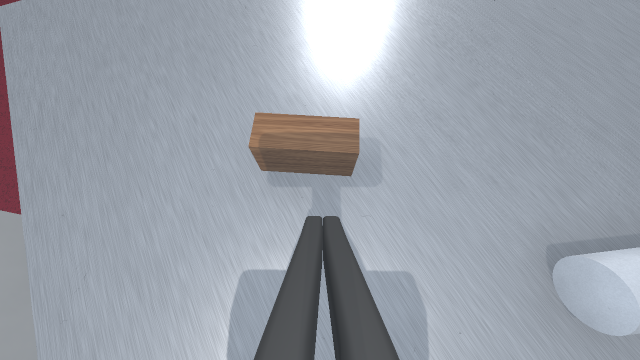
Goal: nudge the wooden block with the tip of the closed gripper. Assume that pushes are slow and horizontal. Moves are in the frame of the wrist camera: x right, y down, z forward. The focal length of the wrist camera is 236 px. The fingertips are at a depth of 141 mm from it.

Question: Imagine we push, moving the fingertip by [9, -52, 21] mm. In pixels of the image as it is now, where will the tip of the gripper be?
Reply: [335, 146]

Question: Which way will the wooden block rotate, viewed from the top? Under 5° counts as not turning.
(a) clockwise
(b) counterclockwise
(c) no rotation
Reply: b

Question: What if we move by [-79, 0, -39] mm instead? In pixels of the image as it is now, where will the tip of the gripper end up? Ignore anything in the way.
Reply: [140, 248]
